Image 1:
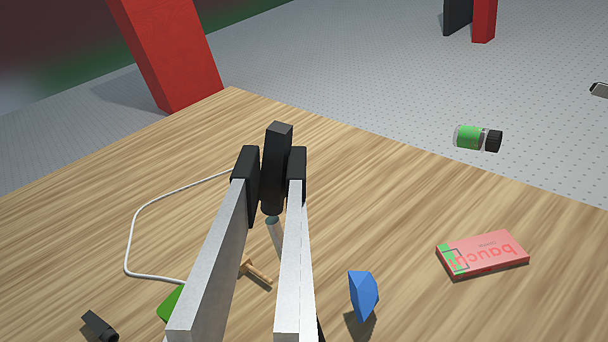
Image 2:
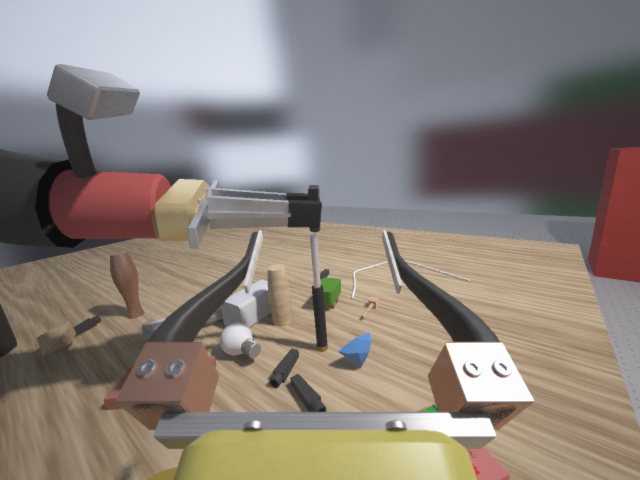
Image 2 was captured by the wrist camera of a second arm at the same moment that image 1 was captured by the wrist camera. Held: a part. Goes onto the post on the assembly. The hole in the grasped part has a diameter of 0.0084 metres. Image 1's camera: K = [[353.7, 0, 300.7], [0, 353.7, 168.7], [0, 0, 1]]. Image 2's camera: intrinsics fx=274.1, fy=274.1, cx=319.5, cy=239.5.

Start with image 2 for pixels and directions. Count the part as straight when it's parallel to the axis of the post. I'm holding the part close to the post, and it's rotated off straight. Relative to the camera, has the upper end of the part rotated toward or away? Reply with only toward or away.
toward
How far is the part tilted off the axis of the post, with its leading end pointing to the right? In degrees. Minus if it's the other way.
-2
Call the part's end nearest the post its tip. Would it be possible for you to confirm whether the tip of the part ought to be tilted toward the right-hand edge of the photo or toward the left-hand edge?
It ought to be tilted toward the right-hand edge.
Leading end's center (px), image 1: (271, 208)
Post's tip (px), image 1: (272, 219)
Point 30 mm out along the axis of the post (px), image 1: (255, 175)
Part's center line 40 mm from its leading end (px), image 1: (278, 144)
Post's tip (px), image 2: (313, 234)
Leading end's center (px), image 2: (314, 229)
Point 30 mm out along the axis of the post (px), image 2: (310, 207)
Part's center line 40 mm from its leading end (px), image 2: (313, 195)
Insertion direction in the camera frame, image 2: [0.07, 0.96, 0.27]
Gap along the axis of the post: 5.8 mm
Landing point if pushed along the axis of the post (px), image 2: (315, 234)
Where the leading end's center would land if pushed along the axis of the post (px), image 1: (274, 216)
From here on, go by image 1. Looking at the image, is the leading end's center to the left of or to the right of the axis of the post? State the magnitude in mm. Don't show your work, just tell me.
Right, 1.8 mm
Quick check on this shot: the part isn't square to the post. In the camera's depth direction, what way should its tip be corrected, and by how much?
Toward the camera, 7°
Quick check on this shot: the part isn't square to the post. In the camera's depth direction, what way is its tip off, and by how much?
Away from the camera, 7°
